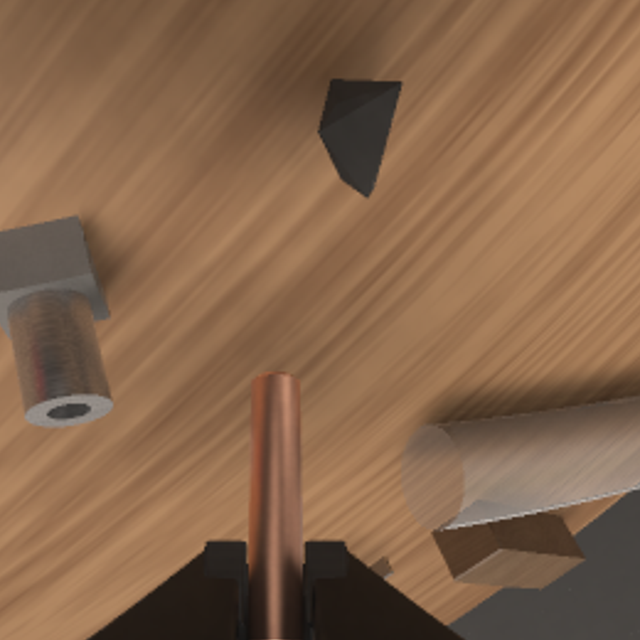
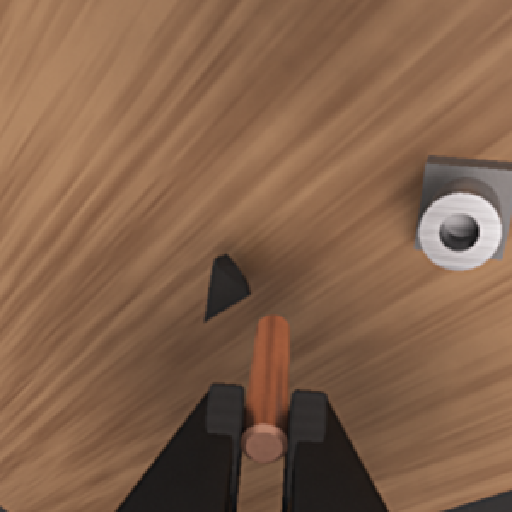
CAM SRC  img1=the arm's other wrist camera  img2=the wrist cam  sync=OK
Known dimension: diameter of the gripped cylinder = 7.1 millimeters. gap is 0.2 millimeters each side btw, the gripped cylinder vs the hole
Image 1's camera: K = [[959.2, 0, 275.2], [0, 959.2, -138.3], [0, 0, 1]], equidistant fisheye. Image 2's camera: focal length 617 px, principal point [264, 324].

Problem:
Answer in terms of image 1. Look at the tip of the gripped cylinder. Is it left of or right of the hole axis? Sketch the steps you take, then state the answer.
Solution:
Tip at [275, 378], hole at [69, 411]
Gap along the axis ≈ 10.7 mm
Pushed straight in, it lands at [254, 316]
Its miss has a component of 204.0 px right
Scale that way ≈ 6.29 px/mm
Offset = 204.0 / 6.29 = 32.4 mm
=> right

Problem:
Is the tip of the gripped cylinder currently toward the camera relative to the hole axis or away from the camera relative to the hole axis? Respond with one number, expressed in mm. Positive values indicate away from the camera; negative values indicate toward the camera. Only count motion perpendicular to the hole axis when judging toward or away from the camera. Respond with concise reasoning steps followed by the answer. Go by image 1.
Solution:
Image 1: tip at [275, 378], hole at [69, 411]
Image 2: tip at [273, 328], hole at [459, 232]
Let g be the gap along the axis, d the offset away from image 1's camera, and s the offset to the right in image 1
s ≈ 32.4 mm
In image 1 it looks 1.0 mm out along the axis: 0.94 g + 0.34 d - 0.03 s = 1.0
In image 2 it looks 26.4 mm out along the axis: 0.22 g - 0.97 d + 0.04 s = 26.4
Solving: g = 10.6 mm, d = -23.5 mm
=> -23.5

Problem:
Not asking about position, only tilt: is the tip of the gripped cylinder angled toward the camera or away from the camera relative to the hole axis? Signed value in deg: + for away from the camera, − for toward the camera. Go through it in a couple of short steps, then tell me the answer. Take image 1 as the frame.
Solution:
If it were straight, the gripped cylinder would be seen about 71° from end-on
It's seen about 68° from end-on
Its tail end leans 71 - 68 = 3° toward the camera, so its tip points away from the camera
=> 3

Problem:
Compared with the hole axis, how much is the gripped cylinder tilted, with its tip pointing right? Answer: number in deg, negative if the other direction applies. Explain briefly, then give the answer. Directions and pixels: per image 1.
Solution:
Tip at [275, 378]
30 mm back along its center line: [275, 574]
If it were straight, that would be at [342, 566]
The difference has a component of 66.3 px left
At about 7.61 px/mm, that's 66.3 / 7.61 = 8.7 mm
Its tail end leans asin(8.7 / 30) = 17° that way, so its tip points right
=> 17

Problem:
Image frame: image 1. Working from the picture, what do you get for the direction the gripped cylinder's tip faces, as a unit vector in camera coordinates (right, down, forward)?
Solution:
[0.00, -0.60, 0.80]

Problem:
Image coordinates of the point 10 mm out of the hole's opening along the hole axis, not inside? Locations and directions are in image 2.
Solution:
[456, 245]

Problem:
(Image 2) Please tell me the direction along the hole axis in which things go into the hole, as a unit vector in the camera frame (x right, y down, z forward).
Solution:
[0.33, -0.35, 0.87]

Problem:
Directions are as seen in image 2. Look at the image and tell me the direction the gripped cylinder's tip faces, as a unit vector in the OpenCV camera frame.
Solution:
[0.05, -0.43, 0.90]

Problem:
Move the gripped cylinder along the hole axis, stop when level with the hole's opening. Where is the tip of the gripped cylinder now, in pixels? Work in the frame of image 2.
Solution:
[288, 311]
